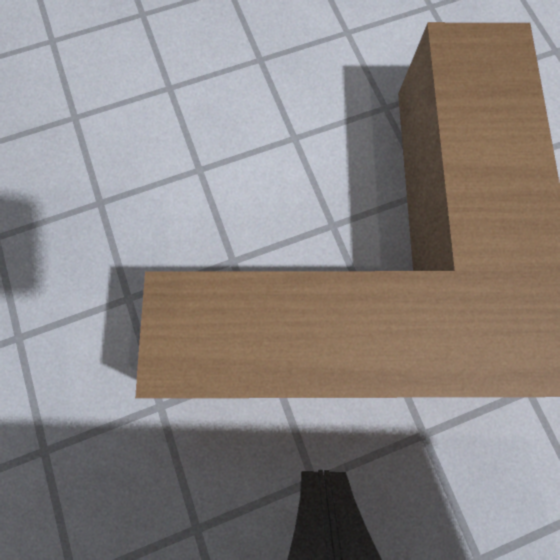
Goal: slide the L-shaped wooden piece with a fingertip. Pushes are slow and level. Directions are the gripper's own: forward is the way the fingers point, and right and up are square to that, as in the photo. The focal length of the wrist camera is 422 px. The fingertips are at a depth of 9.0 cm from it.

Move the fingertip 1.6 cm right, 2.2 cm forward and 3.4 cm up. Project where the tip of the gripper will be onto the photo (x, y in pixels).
(389, 311)

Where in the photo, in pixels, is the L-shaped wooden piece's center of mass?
(404, 262)

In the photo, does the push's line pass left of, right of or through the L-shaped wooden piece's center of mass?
Through it

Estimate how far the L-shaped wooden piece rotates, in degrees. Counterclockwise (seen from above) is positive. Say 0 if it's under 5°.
0

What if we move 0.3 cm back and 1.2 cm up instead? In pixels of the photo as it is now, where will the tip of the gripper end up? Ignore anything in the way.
(326, 460)

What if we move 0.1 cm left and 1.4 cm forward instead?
(311, 448)
